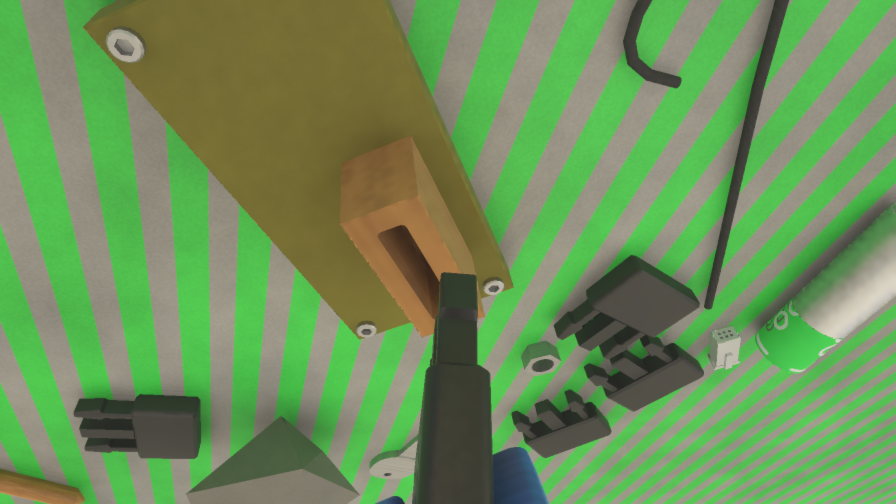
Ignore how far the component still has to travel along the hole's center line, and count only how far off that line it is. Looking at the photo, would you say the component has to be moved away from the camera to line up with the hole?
Yes
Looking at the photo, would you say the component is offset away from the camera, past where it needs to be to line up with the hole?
No
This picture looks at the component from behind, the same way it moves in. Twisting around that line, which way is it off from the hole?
Clockwise.
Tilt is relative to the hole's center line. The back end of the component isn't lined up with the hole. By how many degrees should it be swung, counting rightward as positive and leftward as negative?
+9°
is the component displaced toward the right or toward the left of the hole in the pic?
toward the right
